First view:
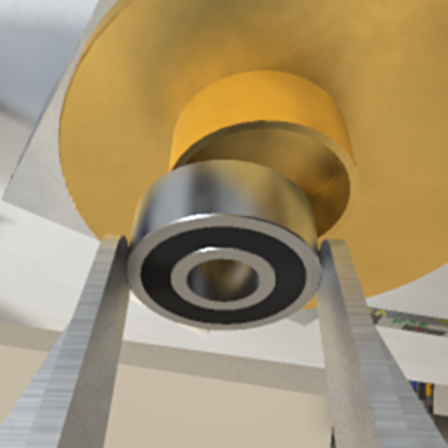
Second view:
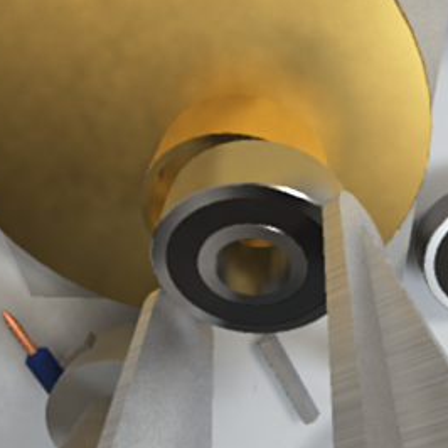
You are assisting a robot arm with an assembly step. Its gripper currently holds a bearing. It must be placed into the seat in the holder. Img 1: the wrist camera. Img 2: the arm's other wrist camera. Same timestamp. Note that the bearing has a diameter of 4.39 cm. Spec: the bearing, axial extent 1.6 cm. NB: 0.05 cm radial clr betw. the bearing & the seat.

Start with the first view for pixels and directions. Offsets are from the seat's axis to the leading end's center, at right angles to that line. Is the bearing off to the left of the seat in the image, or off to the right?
It's off to the left.

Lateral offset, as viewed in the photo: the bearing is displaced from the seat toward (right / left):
Left

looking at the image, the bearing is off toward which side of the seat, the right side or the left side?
the left side
